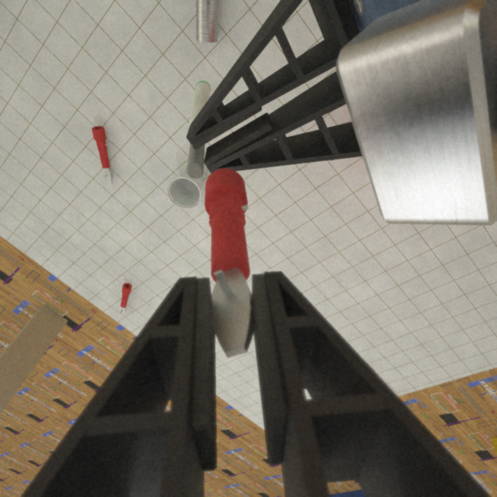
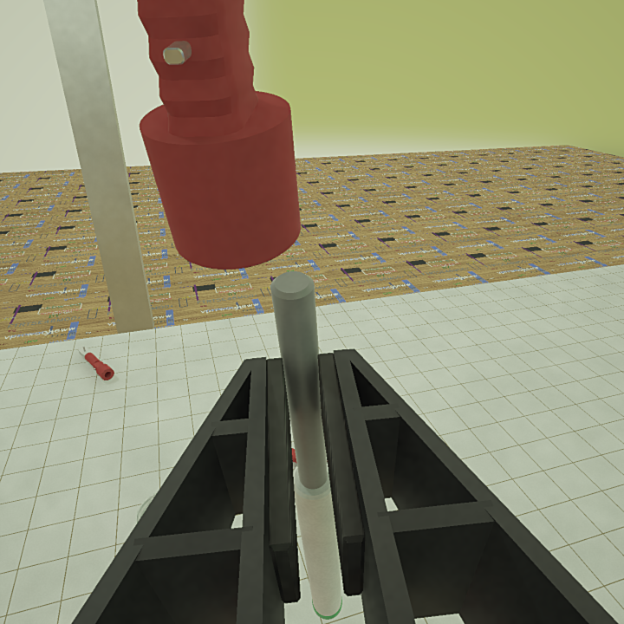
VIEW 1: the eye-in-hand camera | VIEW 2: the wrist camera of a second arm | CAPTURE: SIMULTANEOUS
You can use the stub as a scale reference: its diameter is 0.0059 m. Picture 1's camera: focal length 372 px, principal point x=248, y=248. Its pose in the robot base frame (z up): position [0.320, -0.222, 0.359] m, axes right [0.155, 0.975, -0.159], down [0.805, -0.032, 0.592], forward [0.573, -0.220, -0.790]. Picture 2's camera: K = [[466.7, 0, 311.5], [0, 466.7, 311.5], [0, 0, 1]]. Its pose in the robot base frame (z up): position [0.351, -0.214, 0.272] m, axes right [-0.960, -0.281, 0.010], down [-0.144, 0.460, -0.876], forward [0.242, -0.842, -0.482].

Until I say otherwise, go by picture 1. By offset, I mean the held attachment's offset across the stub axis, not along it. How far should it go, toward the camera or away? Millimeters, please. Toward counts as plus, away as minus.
-1.2 mm

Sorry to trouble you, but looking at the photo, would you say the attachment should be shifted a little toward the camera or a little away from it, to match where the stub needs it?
away

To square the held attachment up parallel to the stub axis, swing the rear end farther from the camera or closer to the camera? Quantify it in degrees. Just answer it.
0.0 degrees
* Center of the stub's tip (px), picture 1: x=194, y=171
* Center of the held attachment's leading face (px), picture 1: x=225, y=186
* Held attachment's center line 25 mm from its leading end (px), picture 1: x=227, y=228
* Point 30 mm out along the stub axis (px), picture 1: x=190, y=215
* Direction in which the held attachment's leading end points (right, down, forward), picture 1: [-0.08, -0.57, 0.82]
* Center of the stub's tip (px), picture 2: x=291, y=281
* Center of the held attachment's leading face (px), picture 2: x=238, y=233
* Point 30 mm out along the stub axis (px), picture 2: x=263, y=21
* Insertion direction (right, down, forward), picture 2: [0.06, 0.74, 0.67]
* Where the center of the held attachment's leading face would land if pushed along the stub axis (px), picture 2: x=257, y=331
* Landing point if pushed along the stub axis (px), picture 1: x=224, y=169
